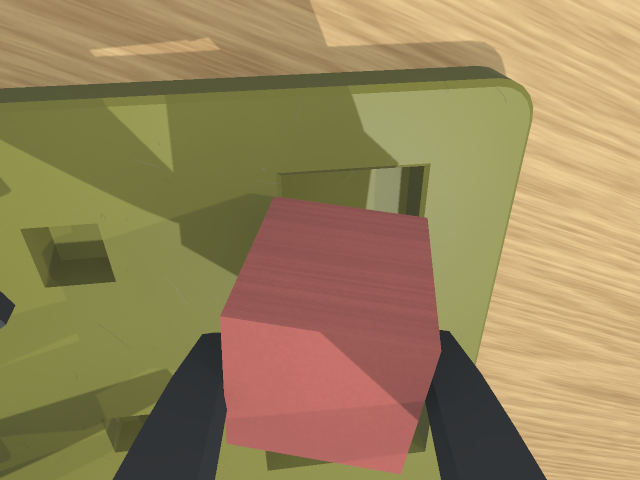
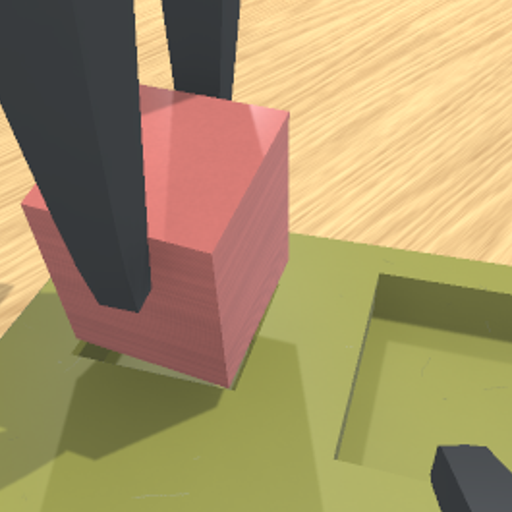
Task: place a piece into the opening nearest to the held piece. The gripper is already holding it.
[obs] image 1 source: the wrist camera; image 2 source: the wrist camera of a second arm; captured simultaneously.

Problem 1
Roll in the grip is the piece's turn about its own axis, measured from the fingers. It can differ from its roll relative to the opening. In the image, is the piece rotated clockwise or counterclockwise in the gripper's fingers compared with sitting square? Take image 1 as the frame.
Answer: clockwise

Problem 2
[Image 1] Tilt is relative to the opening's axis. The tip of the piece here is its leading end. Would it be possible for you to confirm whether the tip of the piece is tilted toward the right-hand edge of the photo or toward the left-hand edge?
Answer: It is tilted toward the right-hand edge.

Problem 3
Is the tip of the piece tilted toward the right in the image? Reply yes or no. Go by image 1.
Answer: yes

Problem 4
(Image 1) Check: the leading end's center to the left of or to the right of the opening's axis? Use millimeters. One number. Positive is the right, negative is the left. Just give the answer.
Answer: -5

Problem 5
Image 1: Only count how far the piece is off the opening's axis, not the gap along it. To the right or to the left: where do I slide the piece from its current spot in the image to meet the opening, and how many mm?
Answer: To the right, 5 mm

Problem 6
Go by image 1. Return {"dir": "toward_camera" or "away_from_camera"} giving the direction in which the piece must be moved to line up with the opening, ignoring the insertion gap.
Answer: {"dir": "toward_camera"}

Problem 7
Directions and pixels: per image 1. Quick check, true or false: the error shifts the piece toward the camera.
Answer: False

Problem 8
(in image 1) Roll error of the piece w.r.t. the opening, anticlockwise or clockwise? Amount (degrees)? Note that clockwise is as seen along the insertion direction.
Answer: 5.8 degrees clockwise

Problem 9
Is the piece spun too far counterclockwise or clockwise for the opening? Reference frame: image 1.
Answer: Clockwise
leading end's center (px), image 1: (341, 267)
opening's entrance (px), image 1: (352, 234)
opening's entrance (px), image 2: (179, 317)
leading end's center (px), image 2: (184, 298)
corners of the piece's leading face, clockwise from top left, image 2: (148, 223), (288, 259), (228, 388), (76, 338)
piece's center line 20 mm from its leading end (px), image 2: (171, 228)
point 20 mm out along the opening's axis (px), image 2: (174, 238)
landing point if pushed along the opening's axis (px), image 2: (186, 332)
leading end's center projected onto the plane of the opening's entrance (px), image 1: (335, 246)

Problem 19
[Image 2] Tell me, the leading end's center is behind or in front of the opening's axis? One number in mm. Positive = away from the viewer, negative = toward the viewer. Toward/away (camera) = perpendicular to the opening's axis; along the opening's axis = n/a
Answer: -5

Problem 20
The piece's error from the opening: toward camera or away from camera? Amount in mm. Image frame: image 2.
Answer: Toward camera, 5 mm.
